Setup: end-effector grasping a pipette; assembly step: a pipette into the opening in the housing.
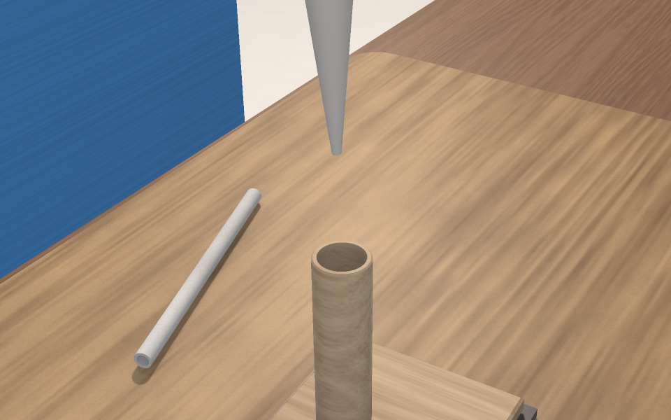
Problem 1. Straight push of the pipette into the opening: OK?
No. Move the pipette 1 mm right and 3 mm to the near side. Then guide it straight in.
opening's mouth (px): (341, 256)
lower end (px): (336, 153)
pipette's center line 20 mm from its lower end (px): (332, 74)
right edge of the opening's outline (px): (367, 256)
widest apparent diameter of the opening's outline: 51 px
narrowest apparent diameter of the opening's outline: 29 px
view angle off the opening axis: 55°
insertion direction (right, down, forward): [0.01, 0.85, 0.53]
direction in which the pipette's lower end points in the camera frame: [0.04, 0.85, 0.52]
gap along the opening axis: 28 mm
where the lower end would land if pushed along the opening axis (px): (338, 250)
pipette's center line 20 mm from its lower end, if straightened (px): (335, 75)
